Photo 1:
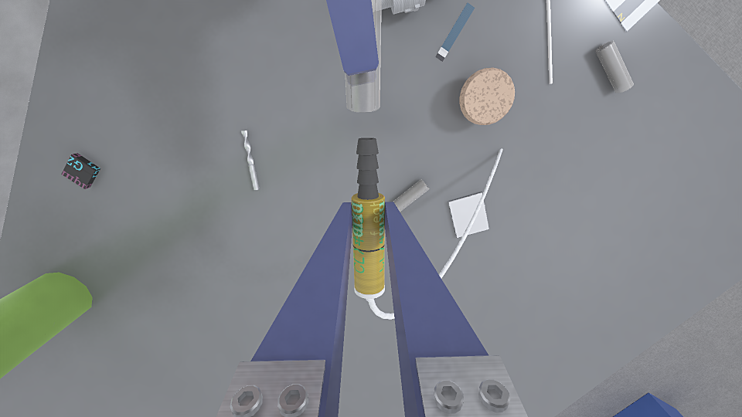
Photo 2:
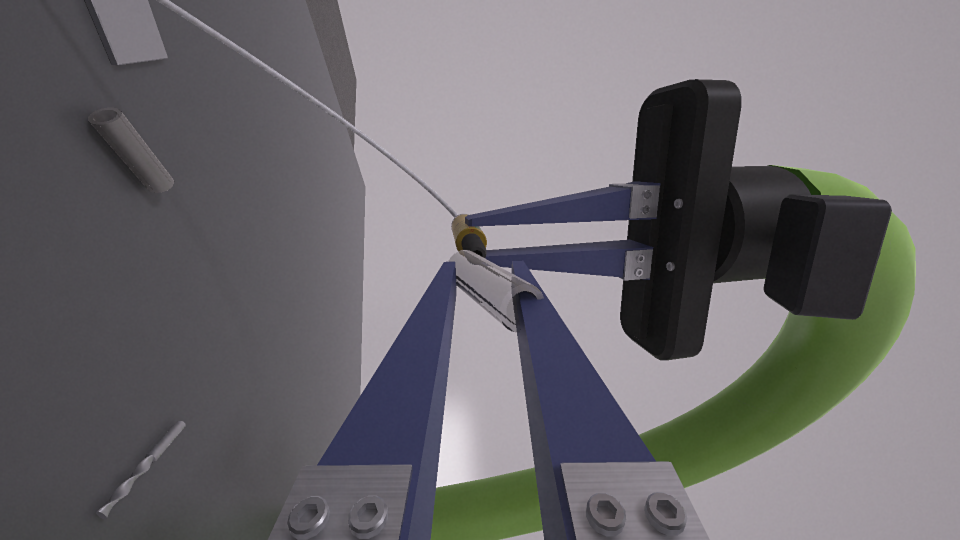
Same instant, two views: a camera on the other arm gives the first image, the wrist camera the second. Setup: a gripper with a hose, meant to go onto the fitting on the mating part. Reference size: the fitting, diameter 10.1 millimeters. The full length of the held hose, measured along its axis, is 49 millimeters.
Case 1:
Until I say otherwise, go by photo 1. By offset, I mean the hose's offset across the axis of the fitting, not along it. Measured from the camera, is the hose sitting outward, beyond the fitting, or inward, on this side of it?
Outward
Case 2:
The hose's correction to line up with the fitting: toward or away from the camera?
Toward
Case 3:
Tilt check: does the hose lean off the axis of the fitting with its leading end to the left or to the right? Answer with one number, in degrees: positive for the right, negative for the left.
-0.3
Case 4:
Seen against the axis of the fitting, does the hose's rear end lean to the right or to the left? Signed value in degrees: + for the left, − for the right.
-0.3
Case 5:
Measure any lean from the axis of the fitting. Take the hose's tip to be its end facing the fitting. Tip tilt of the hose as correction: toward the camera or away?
As correction, the tip should be tilted 16.2° toward the camera.
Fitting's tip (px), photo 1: (367, 138)
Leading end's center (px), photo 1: (363, 107)
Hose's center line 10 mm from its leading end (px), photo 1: (362, 83)
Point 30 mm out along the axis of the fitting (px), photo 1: (366, 62)
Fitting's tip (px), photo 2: (476, 255)
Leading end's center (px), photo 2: (463, 267)
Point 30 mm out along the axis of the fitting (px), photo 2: (485, 275)
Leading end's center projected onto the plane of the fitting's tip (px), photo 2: (461, 259)
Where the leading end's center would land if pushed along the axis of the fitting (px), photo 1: (363, 136)
